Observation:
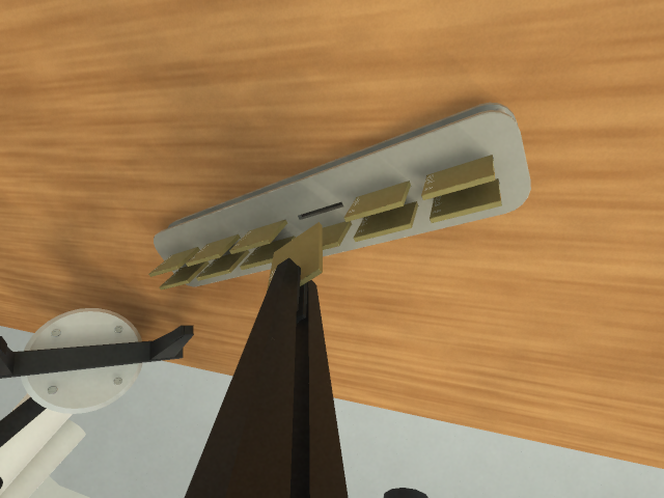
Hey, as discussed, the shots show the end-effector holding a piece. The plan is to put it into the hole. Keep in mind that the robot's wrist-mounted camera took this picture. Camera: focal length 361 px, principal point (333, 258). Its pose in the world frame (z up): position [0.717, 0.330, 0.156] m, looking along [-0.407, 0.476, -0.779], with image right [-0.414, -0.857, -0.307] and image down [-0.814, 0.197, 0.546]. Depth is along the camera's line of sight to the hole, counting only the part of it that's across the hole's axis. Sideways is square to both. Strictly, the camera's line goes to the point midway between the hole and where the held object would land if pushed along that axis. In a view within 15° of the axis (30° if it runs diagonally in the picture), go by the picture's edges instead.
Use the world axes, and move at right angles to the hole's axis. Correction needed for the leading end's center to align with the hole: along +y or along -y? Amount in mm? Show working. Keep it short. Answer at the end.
Move right ≈ 0.5 mm, along [-0.86, -0.51, 0.00]
Move to the far side ≈ -1.6 mm, along [-0.51, 0.86, 0.00]
y: 0.5 × -0.51 + -1.6 × 0.86 = -1.6 mm
Answer: -y, 1.6 mm

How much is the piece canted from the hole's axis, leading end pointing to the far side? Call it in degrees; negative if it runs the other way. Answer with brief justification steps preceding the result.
Leading end at (297, 239)
10 mm back along its center line: (296, 252)
If it were straight, that would be at (287, 251)
The difference has a component of 3.7 px to the near side
At about 1.92 px/mm, that's 3.7 / 1.92 = 1.9 mm
Its tail end leans asin(1.9 / 10) = 11° that way, so its leading end points to the far side
Answer: 11

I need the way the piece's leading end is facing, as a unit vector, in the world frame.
[0.14, 0.31, -0.94]

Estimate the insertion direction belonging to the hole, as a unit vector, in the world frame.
[0.00, 0.00, -1.00]

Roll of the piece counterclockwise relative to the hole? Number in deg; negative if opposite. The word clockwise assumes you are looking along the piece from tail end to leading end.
11

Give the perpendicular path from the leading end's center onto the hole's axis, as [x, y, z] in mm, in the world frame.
[0.4, -1.6, 0.0]

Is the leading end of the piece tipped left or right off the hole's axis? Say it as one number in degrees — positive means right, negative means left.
-16

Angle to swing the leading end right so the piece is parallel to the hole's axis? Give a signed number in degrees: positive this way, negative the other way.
16
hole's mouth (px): (319, 211)
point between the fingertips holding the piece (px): (297, 273)
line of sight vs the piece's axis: 32°
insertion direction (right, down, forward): [0.31, -0.55, 0.78]
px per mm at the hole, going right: 2.2
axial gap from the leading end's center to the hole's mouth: 24.0 mm
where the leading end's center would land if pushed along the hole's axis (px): (317, 212)
